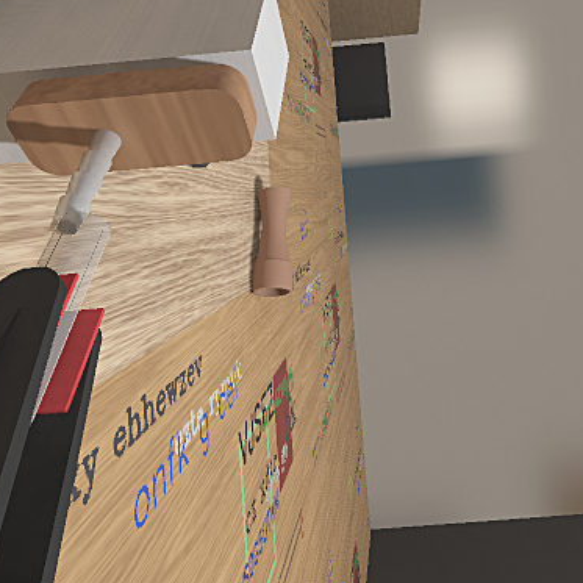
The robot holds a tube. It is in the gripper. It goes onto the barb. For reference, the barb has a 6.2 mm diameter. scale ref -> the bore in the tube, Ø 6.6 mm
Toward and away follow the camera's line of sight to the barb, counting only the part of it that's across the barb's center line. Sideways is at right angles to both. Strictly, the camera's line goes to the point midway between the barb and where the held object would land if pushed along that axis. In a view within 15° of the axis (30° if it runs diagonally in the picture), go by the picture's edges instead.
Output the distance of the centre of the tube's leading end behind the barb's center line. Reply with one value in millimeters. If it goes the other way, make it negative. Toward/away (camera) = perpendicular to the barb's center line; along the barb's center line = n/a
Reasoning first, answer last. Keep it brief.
Leading end at (85, 226), barb at (63, 227)
Gap along the axis ≈ 0.2 mm
Pushed straight on, it lands at (85, 225)
Its miss has a component of 8.4 px toward the viewer
Scale that way ≈ 3.21 px/mm
Offset = 8.4 / 3.21 = 2.6 mm
So: -2.6

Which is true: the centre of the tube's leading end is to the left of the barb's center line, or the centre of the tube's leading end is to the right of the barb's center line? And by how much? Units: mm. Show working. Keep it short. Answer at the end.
Leading end at (85, 226), barb at (63, 227)
Gap along the axis ≈ 0.2 mm
Pushed straight on, it lands at (85, 225)
Its miss has a component of 19.2 px to the right
Scale that way ≈ 5.56 px/mm
Offset = 19.2 / 5.56 = 3.5 mm
So: 3.5 mm right

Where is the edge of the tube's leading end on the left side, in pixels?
(59, 218)

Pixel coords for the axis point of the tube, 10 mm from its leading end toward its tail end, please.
(65, 268)

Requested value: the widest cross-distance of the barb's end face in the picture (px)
27

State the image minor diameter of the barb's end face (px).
15

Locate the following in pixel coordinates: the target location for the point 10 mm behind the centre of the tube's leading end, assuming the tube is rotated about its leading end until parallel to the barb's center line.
(65, 268)
